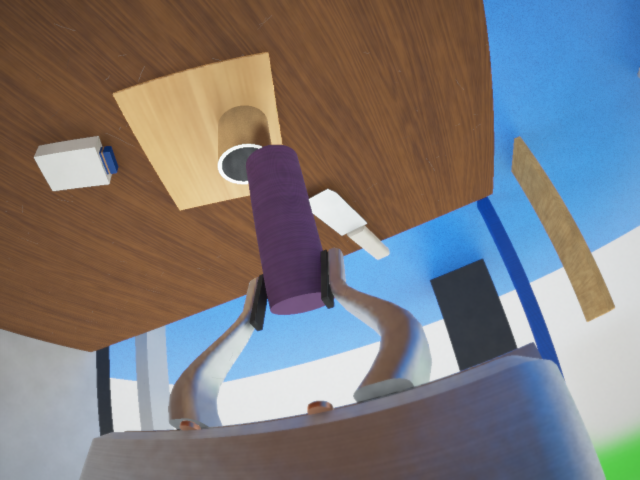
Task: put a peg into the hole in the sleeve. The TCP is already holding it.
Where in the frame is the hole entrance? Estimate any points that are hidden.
[246, 165]
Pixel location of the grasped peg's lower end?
[271, 162]
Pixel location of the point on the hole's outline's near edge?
[243, 147]
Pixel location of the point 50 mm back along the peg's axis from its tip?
[293, 261]
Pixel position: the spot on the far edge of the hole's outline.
[249, 181]
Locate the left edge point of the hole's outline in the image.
[221, 168]
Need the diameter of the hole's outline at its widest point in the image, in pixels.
50 px
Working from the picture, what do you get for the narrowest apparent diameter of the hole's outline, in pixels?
35 px
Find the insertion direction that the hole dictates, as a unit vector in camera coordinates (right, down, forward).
[-0.20, -0.85, 0.49]
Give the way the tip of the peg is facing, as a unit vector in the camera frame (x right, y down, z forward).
[-0.23, -0.87, 0.43]
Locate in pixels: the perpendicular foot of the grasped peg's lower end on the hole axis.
[247, 181]
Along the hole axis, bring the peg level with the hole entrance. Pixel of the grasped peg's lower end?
[269, 147]
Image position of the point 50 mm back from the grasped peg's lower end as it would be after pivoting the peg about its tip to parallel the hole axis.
[288, 258]
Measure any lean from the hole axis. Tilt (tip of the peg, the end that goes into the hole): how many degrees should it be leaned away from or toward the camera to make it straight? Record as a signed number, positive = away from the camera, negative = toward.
3°
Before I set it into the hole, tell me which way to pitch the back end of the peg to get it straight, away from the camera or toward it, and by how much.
Toward the camera by 3°
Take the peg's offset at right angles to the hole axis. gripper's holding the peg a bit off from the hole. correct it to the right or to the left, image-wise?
to the left
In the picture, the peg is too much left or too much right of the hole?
Too much right
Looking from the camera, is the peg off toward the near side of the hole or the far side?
Near side
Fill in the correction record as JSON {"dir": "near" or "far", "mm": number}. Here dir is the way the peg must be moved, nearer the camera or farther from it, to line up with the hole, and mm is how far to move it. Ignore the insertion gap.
{"dir": "far", "mm": 10.4}
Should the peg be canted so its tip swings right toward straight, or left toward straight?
Right
